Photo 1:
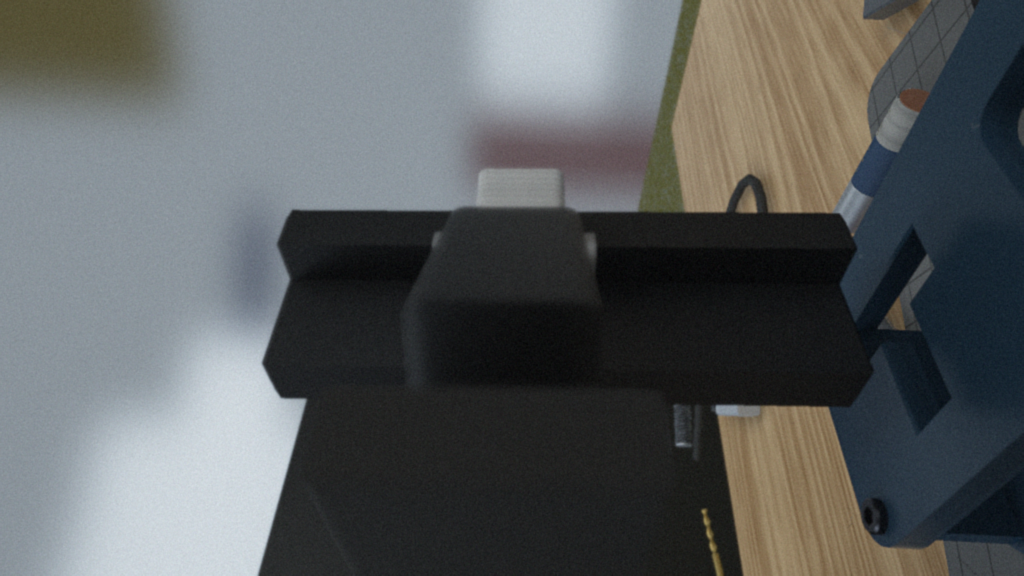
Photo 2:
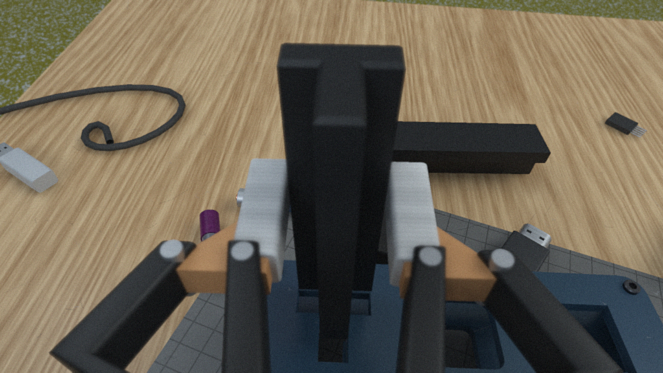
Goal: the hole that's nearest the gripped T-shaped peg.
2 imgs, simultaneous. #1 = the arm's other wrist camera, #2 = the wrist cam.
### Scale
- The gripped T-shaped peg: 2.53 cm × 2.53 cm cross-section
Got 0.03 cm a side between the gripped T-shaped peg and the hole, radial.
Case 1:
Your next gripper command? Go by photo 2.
Shift the gripped T-shaped peg 3.4 mm towards the camera. Then push it straight in.

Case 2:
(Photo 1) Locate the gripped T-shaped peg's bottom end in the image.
x=842, y=324

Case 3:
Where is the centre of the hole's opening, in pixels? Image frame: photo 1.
x=902, y=343

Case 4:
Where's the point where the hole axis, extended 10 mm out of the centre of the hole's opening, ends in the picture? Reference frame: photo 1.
x=838, y=340

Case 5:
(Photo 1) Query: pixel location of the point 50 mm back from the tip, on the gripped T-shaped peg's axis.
x=531, y=321

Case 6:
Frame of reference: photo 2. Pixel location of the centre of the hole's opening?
x=333, y=324

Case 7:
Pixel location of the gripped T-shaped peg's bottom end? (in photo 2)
x=334, y=303

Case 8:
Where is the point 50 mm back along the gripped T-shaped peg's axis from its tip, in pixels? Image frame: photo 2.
x=337, y=212

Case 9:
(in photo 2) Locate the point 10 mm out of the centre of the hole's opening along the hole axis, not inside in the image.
x=334, y=310

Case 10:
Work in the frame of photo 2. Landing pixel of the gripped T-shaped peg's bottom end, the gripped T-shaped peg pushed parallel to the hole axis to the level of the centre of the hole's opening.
x=333, y=315

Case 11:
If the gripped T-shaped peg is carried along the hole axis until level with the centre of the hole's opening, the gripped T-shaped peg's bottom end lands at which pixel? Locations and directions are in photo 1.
x=895, y=327

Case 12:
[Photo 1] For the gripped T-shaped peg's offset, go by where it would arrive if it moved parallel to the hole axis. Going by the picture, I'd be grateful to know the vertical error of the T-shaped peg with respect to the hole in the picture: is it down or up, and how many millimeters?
Up, 2.6 mm
